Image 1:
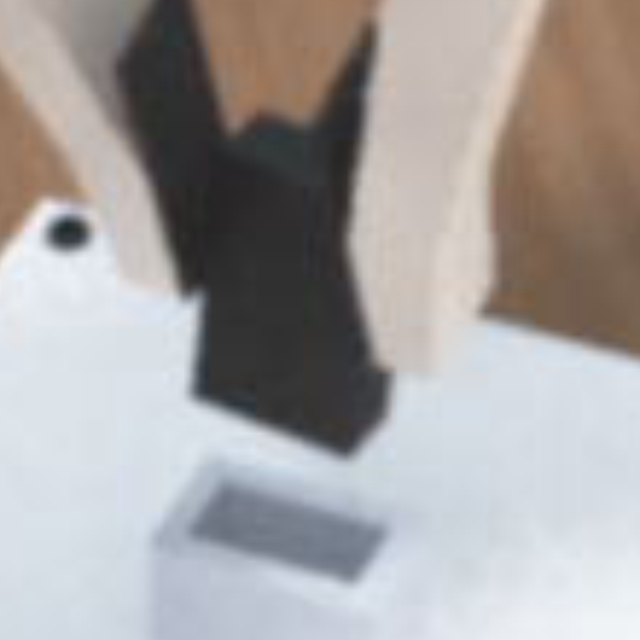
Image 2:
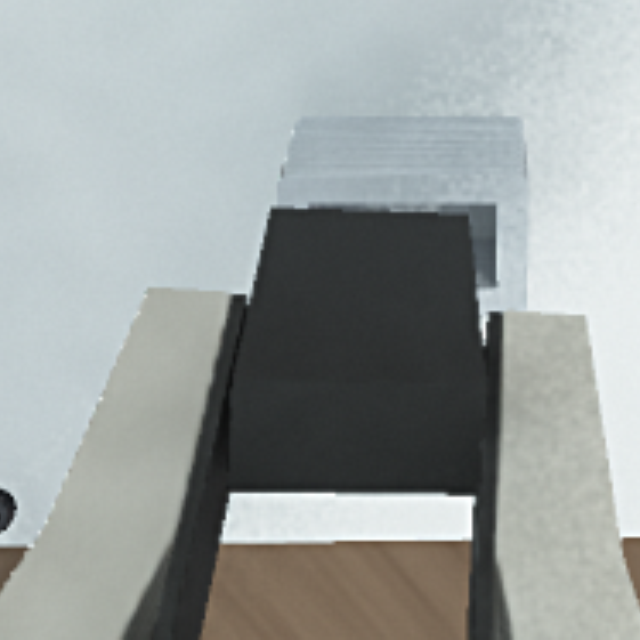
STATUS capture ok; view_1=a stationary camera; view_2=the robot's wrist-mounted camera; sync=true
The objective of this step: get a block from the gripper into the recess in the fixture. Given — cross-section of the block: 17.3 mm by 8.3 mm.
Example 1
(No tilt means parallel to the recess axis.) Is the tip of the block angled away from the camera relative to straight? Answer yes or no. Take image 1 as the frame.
no

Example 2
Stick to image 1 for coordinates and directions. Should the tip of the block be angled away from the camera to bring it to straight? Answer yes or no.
yes

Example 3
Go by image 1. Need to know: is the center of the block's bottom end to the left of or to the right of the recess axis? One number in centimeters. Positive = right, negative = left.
-0.03

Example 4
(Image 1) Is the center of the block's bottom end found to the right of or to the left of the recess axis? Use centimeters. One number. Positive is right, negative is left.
-0.03

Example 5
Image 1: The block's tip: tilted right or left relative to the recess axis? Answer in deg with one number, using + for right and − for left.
-5

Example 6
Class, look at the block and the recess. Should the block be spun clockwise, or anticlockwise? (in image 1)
anticlockwise

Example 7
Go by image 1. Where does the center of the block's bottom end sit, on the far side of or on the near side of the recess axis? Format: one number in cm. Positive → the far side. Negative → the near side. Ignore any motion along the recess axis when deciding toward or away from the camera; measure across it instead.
0.58

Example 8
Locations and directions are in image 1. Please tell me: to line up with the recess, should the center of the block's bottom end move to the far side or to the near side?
Near side
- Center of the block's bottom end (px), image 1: (288, 408)
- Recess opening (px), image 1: (288, 531)
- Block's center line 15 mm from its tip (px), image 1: (305, 278)
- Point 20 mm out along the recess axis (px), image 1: (292, 369)
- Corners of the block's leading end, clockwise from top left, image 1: (229, 356), (388, 417), (348, 462), (188, 399)
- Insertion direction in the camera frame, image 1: [0.05, 0.65, 0.76]
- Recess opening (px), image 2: (403, 246)
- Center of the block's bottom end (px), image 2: (367, 255)
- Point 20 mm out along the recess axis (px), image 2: (389, 372)
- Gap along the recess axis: 1.05 cm
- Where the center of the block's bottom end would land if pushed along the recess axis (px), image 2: (376, 197)
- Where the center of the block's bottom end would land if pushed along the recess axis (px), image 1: (286, 492)
